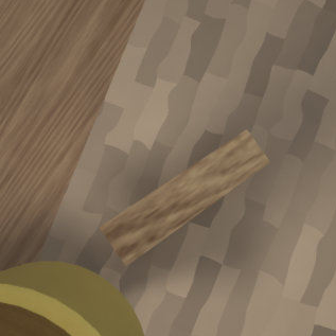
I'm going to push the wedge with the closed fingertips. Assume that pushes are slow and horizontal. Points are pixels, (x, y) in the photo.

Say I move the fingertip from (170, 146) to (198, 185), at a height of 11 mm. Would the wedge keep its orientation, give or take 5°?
No
